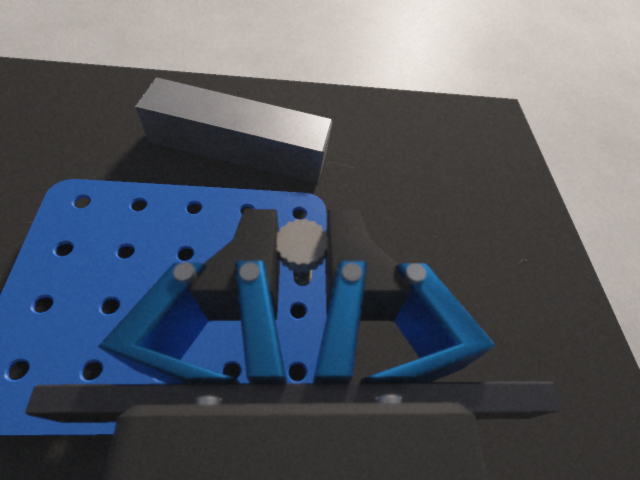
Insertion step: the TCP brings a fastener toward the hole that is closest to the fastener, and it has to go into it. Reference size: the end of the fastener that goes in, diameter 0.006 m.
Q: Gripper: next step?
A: Tilt the fastener's top 5 degrees to the right, pivoting on its tip. Move the fastener 0.06 cm to the right. Then slide it straight in.

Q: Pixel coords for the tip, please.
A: (302, 278)

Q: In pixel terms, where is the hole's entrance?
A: (298, 310)

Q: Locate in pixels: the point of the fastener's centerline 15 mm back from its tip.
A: (302, 255)

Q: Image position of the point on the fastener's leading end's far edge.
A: (304, 270)

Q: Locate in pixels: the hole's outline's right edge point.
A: (306, 312)

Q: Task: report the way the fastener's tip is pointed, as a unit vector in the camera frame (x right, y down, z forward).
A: [-0.03, 0.53, 0.85]

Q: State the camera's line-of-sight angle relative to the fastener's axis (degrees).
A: 26

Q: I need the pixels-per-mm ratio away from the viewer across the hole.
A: 2.5

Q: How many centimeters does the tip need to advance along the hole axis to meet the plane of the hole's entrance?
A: 2.83 cm

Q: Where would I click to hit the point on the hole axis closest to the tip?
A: (304, 278)

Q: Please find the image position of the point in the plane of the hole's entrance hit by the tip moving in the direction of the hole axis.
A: (296, 310)
